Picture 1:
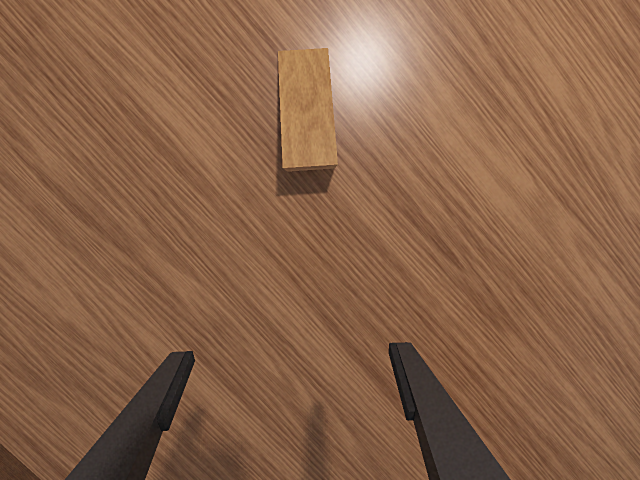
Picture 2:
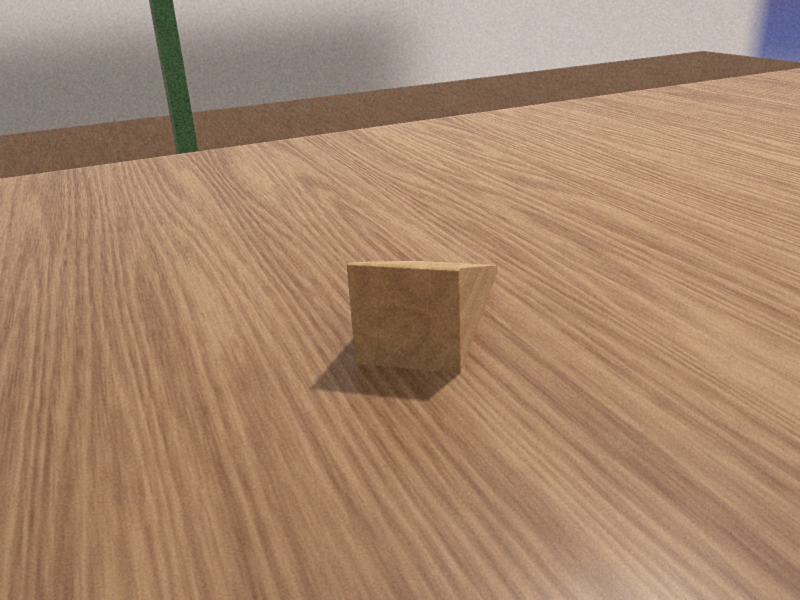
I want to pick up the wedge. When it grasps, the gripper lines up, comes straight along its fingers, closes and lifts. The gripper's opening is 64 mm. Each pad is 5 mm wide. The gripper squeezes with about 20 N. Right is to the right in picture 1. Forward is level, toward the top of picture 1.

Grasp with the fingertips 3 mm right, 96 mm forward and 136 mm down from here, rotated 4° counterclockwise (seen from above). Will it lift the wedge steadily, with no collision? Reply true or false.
true
